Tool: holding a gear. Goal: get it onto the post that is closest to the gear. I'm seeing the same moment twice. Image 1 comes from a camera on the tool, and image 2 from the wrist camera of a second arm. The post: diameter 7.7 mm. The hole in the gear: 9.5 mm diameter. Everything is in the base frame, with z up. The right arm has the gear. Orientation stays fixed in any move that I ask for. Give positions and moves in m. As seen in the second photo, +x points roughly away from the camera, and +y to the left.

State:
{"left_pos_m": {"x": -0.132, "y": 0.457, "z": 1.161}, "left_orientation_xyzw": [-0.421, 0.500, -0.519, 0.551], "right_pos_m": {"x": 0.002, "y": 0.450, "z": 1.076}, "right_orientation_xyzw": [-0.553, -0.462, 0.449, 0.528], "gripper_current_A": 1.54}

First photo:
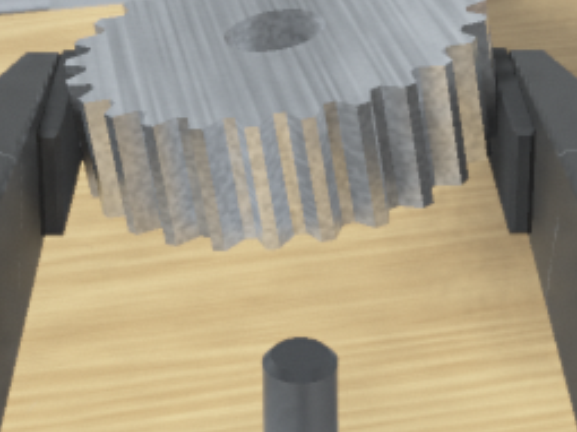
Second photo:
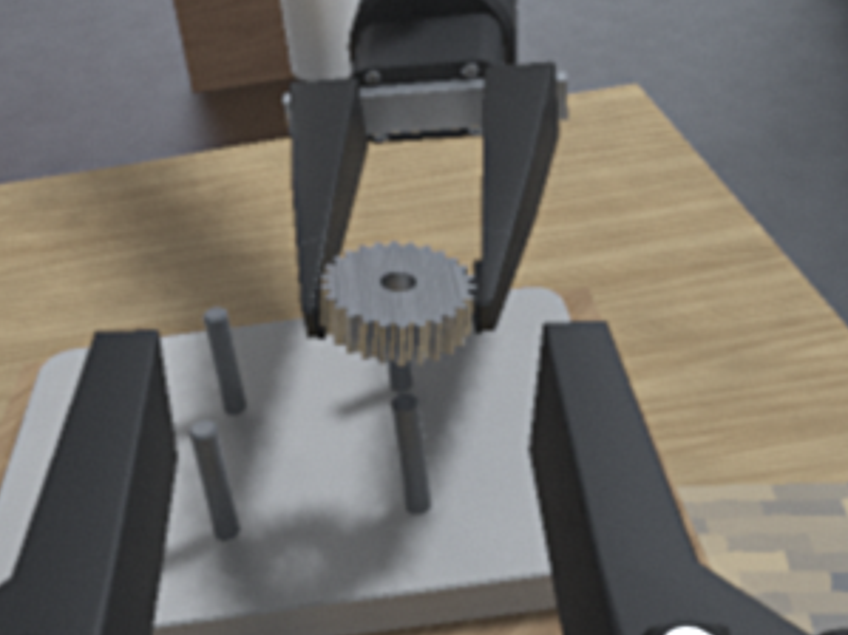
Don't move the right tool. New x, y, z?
{"x": 0.002, "y": 0.450, "z": 1.076}

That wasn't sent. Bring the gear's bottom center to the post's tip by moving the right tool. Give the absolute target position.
{"x": 0.000, "y": 0.451, "z": 1.051}
